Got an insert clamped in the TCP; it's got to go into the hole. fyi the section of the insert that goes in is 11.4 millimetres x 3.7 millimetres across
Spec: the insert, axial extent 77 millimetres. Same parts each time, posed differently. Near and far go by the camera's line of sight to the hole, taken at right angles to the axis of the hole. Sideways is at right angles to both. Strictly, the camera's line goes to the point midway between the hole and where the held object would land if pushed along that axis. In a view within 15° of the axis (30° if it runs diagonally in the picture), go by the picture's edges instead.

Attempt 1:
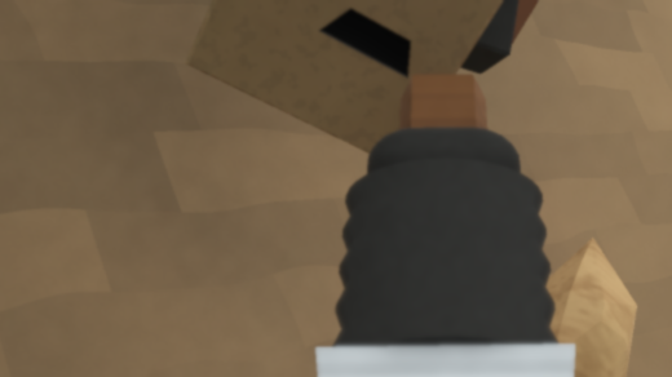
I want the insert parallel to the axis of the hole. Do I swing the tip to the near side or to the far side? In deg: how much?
far side, 6.8 deg

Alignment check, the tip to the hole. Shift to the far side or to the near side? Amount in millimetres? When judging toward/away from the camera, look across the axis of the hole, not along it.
near side, 3 mm

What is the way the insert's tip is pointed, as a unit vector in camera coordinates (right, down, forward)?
[-0.03, -0.76, 0.65]

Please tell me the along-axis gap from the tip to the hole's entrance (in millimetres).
5 mm

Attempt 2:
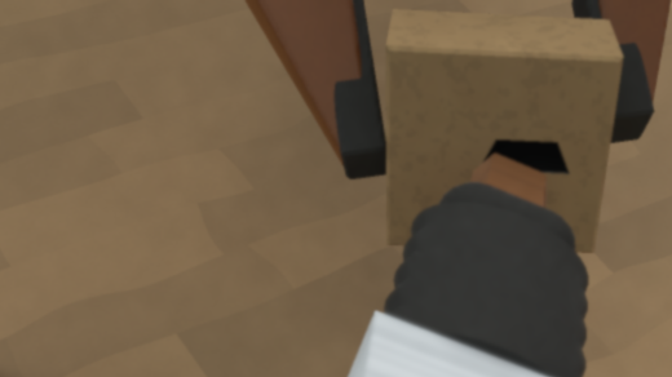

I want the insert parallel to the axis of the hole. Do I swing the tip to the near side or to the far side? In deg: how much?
near side, 1.4 deg

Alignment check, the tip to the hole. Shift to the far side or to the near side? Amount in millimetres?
0 mm

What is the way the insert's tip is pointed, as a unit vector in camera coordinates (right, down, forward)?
[0.11, -0.58, 0.81]

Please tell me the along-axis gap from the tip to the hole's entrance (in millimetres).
4 mm

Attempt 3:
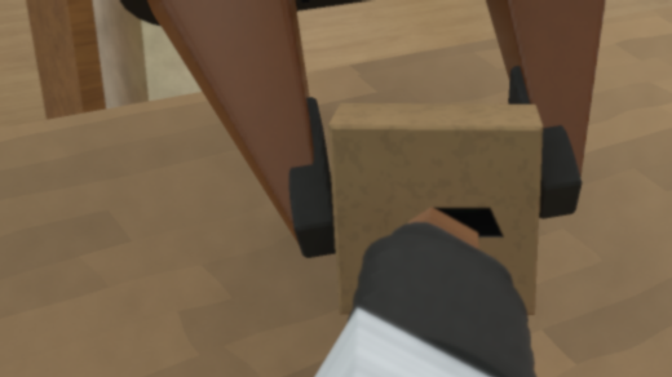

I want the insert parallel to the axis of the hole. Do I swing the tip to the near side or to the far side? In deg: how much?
far side, 1.5 deg

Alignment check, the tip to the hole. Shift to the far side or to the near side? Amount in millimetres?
far side, 2 mm

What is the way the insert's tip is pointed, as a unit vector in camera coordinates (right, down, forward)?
[-0.02, -0.45, 0.89]

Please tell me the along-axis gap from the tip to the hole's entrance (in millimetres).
10 mm

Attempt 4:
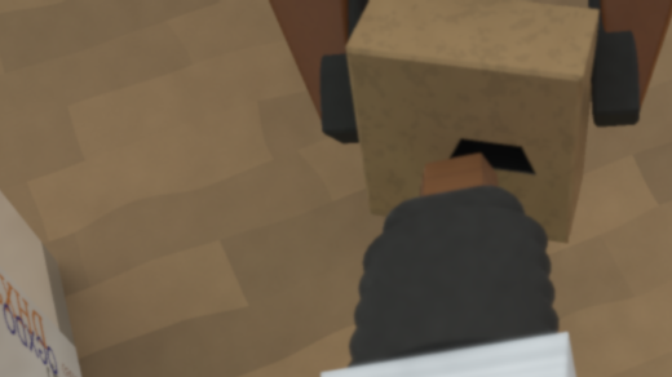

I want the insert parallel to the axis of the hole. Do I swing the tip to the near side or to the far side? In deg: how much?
near side, 18.1 deg

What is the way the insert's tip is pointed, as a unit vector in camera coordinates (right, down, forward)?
[-0.01, -0.59, 0.81]

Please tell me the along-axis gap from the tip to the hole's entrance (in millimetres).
4 mm

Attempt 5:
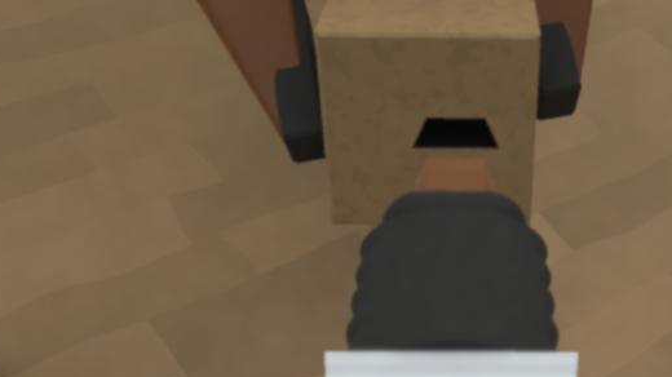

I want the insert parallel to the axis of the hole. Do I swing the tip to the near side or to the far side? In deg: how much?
0.0 deg

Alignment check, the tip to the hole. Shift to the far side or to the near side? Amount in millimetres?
0 mm

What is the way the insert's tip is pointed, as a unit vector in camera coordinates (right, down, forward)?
[-0.01, -0.59, 0.81]

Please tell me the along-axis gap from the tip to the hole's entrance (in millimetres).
12 mm

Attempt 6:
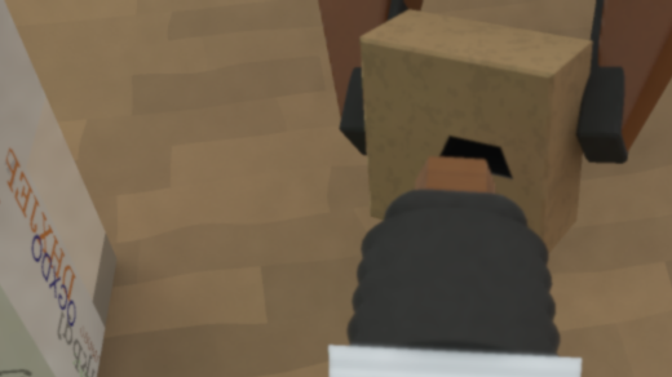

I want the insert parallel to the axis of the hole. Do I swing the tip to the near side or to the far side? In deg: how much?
near side, 18.6 deg

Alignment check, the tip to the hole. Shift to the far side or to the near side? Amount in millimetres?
far side, 5 mm

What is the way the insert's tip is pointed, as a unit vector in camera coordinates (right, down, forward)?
[-0.01, -0.59, 0.81]

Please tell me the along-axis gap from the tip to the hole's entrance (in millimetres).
13 mm

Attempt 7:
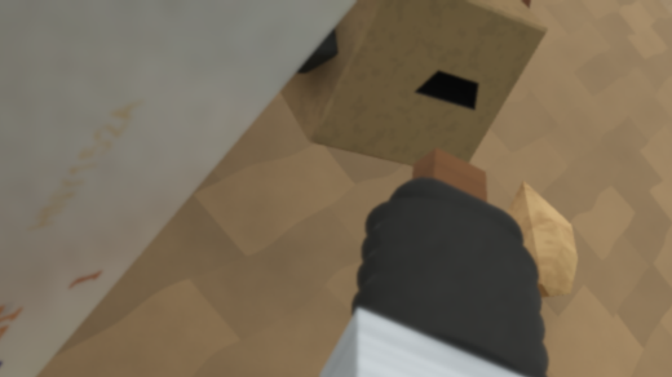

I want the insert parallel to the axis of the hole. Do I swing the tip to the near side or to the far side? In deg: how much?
near side, 23.8 deg

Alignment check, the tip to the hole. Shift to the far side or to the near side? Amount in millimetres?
far side, 13 mm

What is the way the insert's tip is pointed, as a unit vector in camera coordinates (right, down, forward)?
[-0.01, -0.59, 0.81]

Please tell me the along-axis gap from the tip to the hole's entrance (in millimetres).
28 mm

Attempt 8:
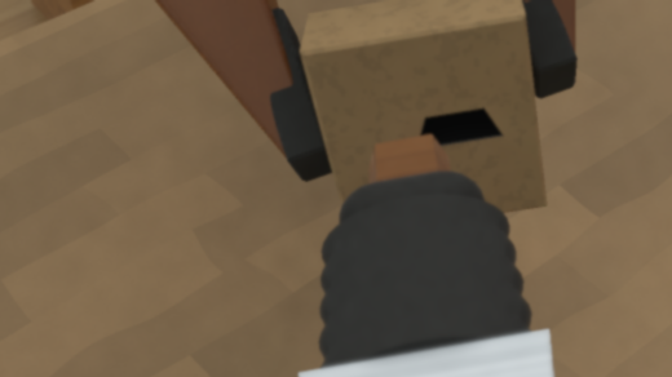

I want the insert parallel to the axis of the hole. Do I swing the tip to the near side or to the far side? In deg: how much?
far side, 1.7 deg

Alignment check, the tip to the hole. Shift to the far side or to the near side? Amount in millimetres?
far side, 2 mm

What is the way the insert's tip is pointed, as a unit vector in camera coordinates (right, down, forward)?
[-0.11, -0.63, 0.77]

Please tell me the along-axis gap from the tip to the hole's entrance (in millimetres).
11 mm
